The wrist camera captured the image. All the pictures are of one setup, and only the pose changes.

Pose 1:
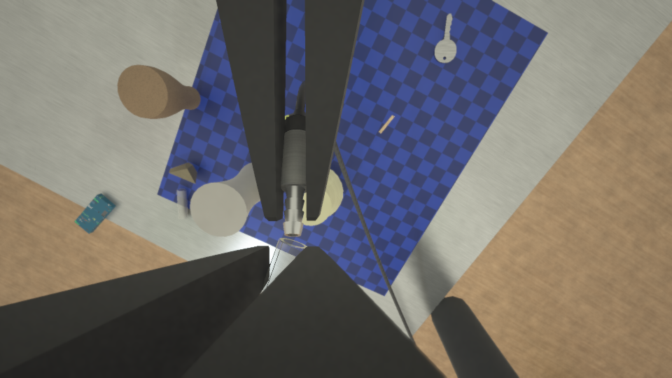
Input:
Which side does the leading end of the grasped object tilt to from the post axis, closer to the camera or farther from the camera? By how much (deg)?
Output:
21° closer
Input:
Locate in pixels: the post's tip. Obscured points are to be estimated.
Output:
[292, 235]
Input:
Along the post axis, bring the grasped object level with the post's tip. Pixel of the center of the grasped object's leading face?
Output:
[294, 234]

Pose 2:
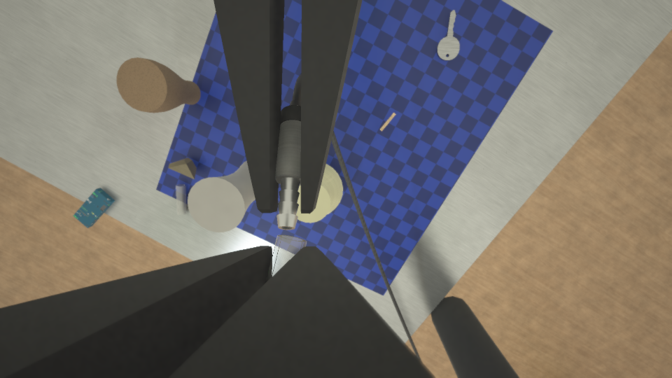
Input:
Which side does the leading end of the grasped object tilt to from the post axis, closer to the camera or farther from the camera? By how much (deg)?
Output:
2° closer
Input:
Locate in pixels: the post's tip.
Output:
[286, 228]
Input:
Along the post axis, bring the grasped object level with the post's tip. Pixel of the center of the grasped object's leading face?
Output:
[292, 230]

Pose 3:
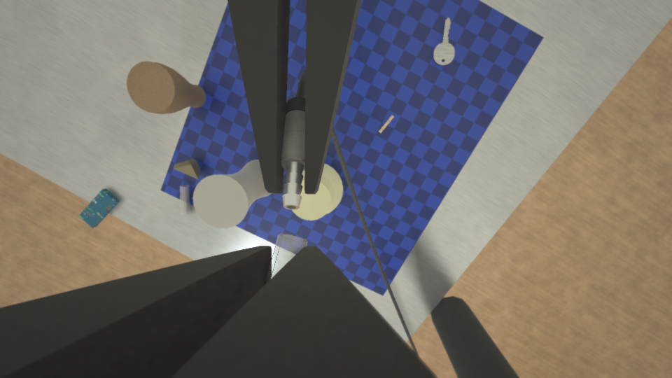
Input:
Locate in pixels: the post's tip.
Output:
[291, 207]
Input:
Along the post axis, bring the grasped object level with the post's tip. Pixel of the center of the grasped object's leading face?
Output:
[295, 207]

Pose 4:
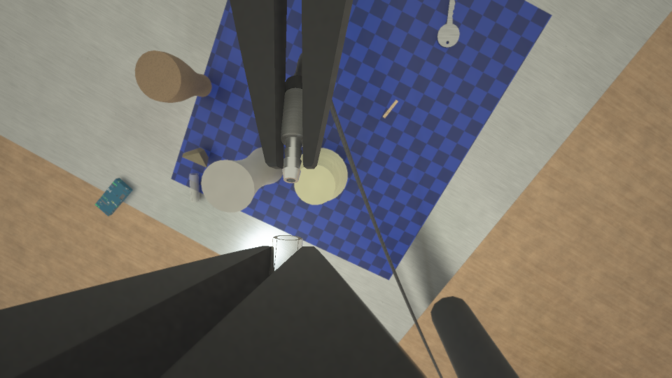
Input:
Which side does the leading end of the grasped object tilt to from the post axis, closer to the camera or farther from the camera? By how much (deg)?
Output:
0°
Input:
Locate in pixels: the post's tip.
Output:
[291, 180]
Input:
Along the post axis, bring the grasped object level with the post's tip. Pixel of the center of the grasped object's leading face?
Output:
[292, 179]

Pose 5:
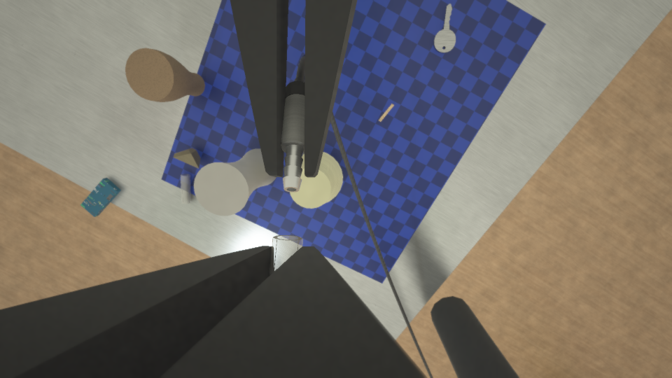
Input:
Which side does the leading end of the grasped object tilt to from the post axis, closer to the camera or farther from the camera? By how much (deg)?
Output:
0°
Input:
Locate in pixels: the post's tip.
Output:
[291, 189]
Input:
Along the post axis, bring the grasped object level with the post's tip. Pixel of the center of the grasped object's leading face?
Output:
[291, 189]

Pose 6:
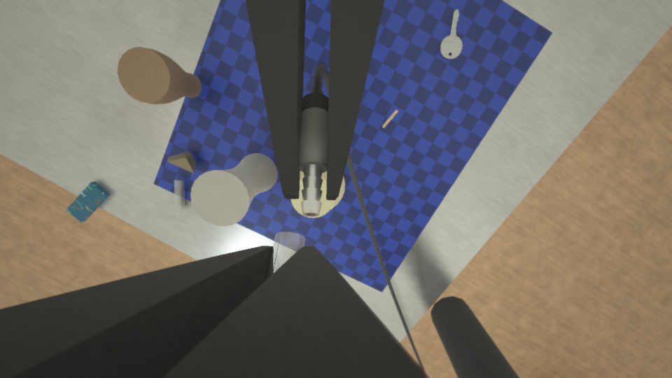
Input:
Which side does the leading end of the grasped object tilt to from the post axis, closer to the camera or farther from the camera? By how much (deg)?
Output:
9° farther
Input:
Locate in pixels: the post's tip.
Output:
[310, 214]
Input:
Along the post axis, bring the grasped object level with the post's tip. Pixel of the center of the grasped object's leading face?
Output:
[291, 220]

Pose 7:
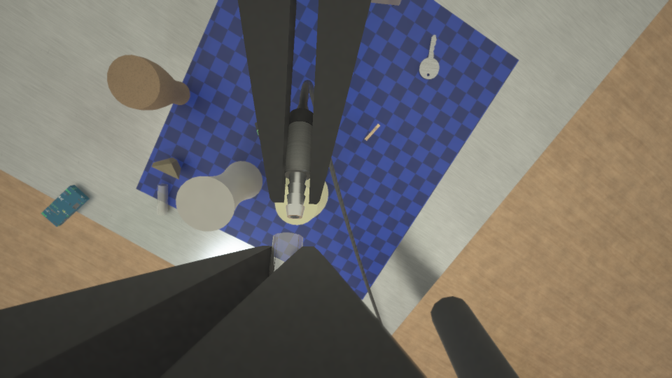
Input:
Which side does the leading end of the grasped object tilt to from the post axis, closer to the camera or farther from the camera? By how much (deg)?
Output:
5° farther
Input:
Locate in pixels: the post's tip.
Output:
[294, 217]
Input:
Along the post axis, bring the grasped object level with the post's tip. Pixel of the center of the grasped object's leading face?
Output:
[290, 214]

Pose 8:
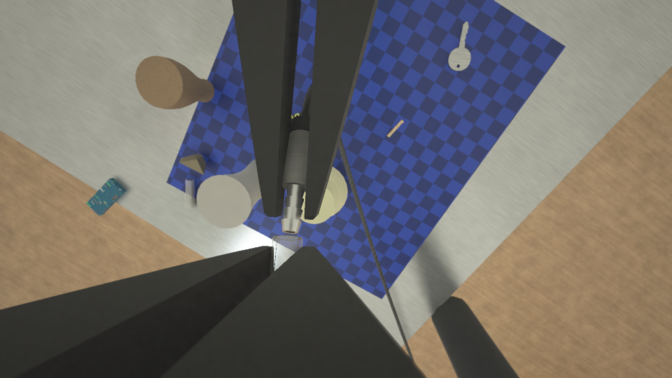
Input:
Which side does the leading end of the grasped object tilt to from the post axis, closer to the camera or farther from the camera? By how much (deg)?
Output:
1° farther
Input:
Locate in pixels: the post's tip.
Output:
[290, 232]
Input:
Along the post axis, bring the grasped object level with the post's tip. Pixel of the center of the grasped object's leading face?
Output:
[288, 230]
